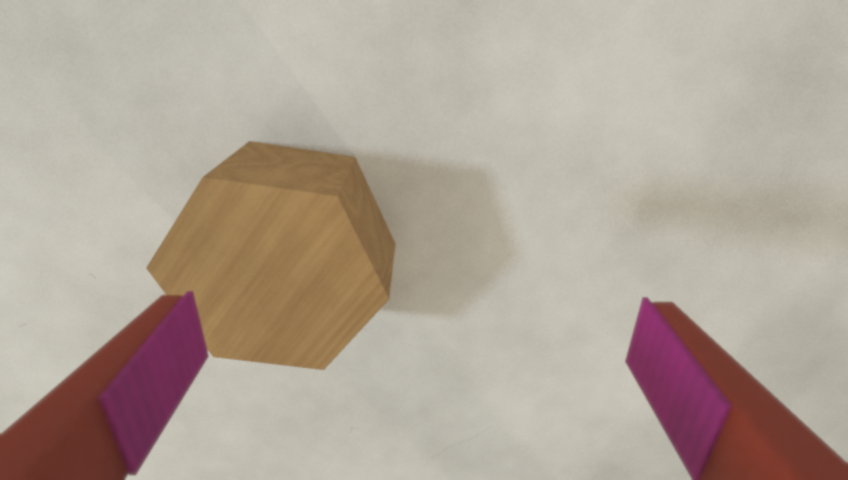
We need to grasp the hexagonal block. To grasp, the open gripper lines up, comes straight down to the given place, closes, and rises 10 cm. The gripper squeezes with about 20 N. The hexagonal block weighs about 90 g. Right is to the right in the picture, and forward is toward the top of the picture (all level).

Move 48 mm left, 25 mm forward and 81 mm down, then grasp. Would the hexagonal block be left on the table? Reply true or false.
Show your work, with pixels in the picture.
Open fingertips: (141, 106) and (397, 111)
Their height above the table: 13 mm
Way in: clear.
Between the pads: nothing. They close 6 mm to the side of it.
Answer: true
